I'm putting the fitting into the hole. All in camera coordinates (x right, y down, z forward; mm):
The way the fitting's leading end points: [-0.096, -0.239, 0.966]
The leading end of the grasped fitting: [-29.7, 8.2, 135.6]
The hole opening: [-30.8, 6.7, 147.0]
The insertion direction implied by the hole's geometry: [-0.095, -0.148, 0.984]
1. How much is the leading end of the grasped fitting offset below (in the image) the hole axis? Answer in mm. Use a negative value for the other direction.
-0.2
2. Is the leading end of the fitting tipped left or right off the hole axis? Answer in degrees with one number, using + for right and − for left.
0
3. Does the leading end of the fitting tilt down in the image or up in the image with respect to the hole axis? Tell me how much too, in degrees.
up, 5°
